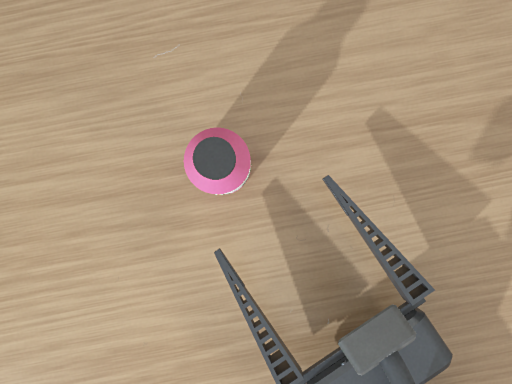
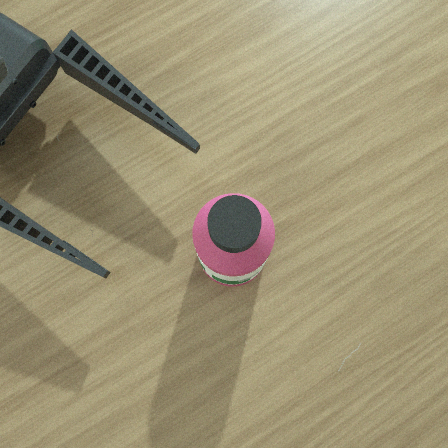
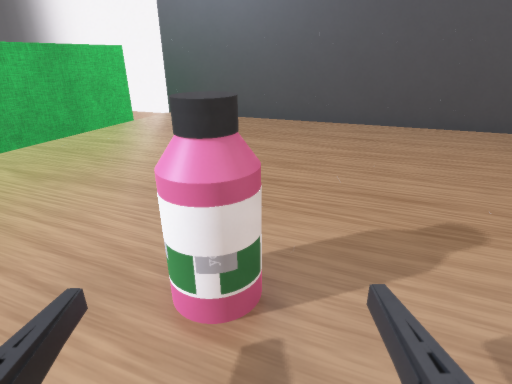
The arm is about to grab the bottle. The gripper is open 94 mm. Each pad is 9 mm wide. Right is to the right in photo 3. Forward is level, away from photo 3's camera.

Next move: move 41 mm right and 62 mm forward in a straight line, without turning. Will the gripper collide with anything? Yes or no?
Yes
